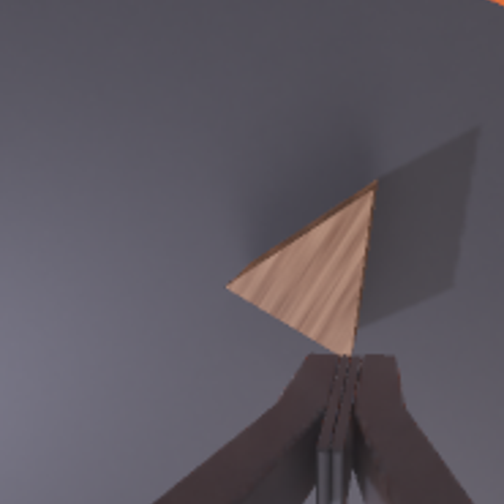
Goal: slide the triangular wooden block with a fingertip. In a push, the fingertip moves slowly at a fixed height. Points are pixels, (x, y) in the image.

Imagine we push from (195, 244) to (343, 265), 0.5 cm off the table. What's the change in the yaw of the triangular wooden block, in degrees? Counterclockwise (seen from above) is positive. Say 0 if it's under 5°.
44
